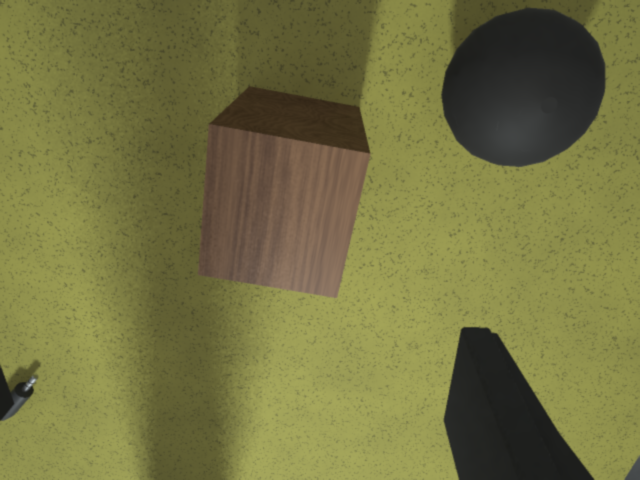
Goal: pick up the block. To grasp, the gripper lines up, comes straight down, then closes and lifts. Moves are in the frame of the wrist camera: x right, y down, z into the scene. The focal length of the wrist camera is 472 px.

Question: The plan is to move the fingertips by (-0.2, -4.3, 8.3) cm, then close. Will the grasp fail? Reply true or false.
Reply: false

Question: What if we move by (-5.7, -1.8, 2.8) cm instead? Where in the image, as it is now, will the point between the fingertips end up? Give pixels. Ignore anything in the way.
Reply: (30, 270)

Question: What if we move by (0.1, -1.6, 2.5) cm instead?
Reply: (249, 280)
